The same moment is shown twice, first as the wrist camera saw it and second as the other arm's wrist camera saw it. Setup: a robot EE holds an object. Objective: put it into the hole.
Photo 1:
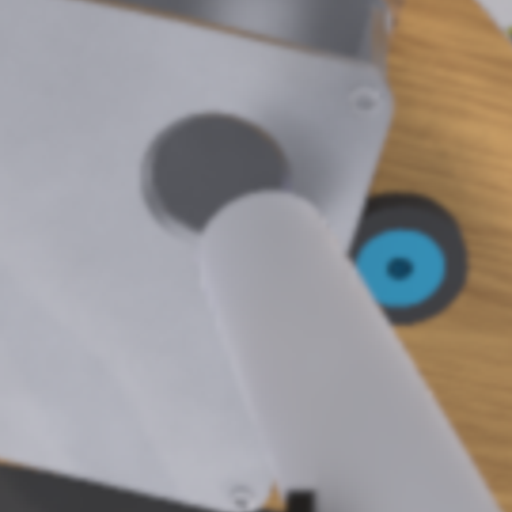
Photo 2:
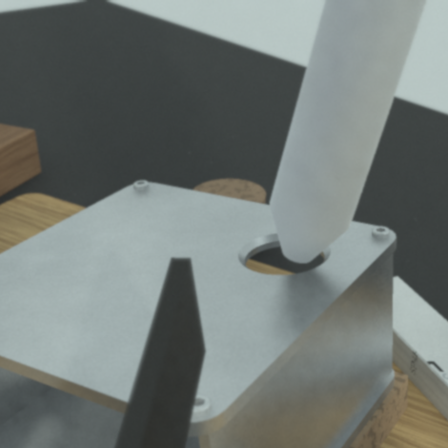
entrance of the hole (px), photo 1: [215, 183]
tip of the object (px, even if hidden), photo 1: [247, 219]
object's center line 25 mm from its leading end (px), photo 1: [278, 283]
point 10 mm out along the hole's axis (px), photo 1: [208, 207]
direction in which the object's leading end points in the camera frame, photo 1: [-0.25, -0.62, 0.75]
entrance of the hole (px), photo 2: [284, 252]
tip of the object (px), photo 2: [297, 254]
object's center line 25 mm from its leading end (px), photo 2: [320, 180]
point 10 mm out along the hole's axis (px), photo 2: [282, 223]
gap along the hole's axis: 3.0 mm
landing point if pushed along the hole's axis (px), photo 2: [297, 263]
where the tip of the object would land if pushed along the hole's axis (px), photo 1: [248, 211]
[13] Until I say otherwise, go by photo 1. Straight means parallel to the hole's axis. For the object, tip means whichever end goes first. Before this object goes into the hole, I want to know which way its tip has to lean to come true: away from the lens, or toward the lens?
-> Toward the lens
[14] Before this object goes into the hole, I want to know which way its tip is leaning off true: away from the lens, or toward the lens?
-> Away from the lens
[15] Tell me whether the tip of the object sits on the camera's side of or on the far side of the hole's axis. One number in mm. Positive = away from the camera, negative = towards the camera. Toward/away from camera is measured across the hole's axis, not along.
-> 4.1
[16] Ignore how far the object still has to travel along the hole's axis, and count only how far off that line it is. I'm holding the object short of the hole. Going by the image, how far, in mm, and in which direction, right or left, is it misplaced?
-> 7.3 mm, right
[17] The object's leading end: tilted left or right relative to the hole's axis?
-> left
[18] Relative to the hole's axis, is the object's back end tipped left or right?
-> right
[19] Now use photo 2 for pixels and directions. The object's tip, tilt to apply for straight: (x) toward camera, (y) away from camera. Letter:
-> x
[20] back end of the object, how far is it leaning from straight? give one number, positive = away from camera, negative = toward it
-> -5°
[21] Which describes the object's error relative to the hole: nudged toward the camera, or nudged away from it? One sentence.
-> It's nudged toward the camera.
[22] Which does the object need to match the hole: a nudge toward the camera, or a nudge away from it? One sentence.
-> It needs a nudge away from the camera.
